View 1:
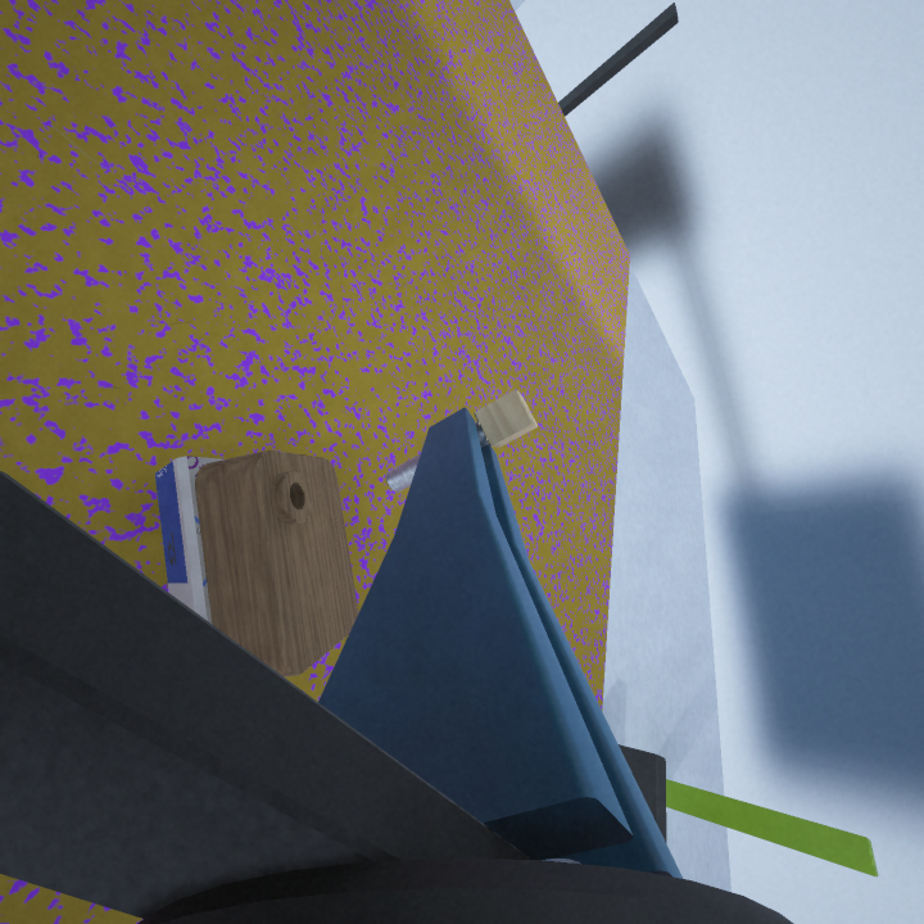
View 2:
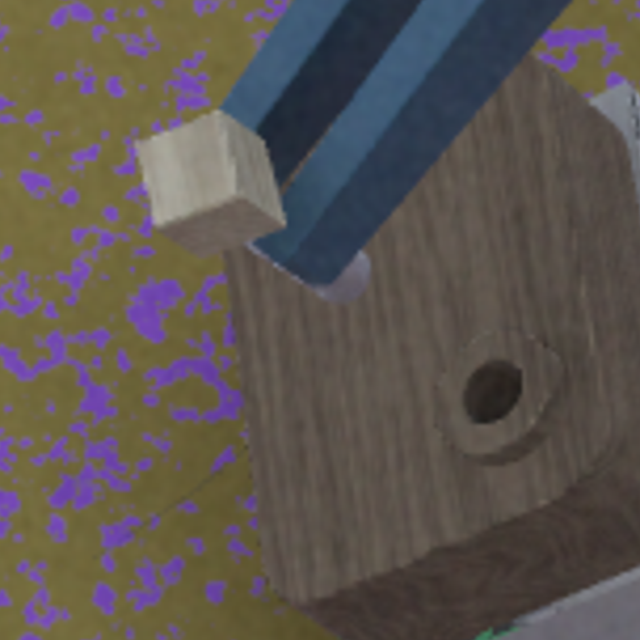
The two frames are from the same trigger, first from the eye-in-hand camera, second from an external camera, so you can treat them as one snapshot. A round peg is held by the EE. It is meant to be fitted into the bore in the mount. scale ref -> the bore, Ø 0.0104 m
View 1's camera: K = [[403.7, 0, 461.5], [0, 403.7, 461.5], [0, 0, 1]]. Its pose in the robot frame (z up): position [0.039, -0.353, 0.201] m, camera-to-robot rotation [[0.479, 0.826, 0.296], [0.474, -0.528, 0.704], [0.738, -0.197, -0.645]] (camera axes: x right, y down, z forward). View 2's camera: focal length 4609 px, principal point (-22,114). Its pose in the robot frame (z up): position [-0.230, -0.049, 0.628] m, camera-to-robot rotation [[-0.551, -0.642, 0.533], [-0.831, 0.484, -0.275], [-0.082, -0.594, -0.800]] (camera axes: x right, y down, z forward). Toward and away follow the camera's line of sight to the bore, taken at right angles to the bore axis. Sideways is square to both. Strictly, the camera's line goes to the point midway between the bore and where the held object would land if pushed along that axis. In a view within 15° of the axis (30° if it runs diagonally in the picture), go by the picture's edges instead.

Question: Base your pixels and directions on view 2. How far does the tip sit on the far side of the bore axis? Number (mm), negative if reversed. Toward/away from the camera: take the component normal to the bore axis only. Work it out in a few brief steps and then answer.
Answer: View 2: tip at (344,275), bore at (491,390)
View 1: tip at (391,482), bore at (298,496)
Let g be the gap along the axis, d the offset away from view 2's camera, and s the offset downward in view 2
s ≈ -0.1 mm
In view 2 it looks 26.4 mm out along the axis: 0.66 g + 0.75 d = 26.4
In view 1 it looks 1.9 mm across the axis (down is positive): 0.86 d - 0.5 s = 1.9
Solving: g = 37.6 mm, d = 2.2 mm
Final answer: 2.2

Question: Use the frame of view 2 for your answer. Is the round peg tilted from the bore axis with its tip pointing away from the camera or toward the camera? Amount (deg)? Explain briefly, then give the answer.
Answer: If it were straight, the round peg would be seen about 44° from end-on
It's seen about 26° from end-on
Its rear end leans 44 - 26 = 18° toward the camera, so its tip points away from the camera
Final answer: away, 18°

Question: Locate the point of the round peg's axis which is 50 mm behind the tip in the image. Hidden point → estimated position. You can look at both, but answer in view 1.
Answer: (508,418)

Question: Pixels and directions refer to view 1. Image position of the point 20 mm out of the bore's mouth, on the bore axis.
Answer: (346,486)

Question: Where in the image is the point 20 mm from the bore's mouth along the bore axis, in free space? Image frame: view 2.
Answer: (418,333)

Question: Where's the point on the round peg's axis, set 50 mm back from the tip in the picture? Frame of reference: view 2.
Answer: (208,183)

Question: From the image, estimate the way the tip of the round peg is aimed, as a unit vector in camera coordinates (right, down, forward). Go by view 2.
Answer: [0.43, 0.27, 0.86]

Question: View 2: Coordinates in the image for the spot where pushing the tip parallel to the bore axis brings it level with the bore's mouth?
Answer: (482,382)

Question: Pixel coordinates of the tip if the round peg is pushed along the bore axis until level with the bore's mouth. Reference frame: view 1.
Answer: (300,500)
